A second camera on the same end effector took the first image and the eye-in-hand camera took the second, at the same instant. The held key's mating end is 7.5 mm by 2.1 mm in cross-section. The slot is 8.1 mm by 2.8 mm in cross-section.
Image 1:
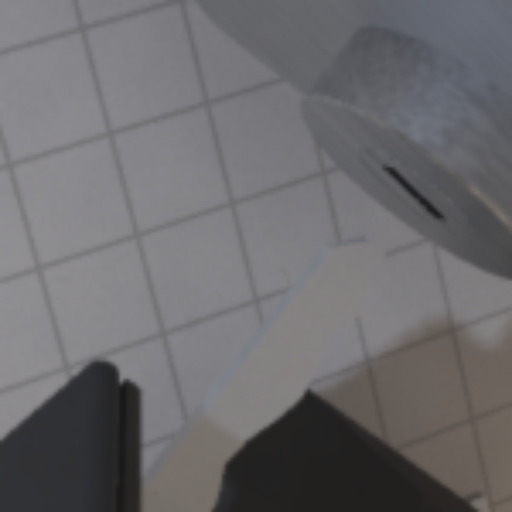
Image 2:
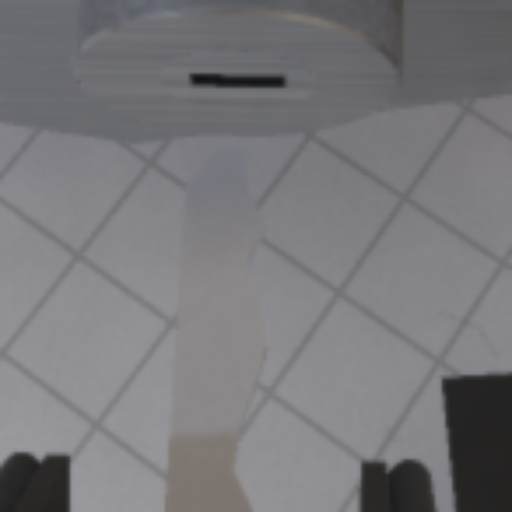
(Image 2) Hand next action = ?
It's lined up and straight, so push it straight in.
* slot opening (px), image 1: [414, 192]
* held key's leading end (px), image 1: [373, 246]
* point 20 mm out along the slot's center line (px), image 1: [287, 355]
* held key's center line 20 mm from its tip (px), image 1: [245, 410]
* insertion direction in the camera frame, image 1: [0.62, -0.78, 0.09]
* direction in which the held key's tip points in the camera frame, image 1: [0.62, -0.78, 0.10]
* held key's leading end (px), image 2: [234, 154]
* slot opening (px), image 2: [238, 80]
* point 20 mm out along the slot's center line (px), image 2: [226, 315]
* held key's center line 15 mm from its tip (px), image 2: [224, 335]
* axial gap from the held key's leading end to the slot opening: 6.6 mm
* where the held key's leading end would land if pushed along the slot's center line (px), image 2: [237, 79]
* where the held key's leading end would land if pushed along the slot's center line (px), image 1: [415, 192]
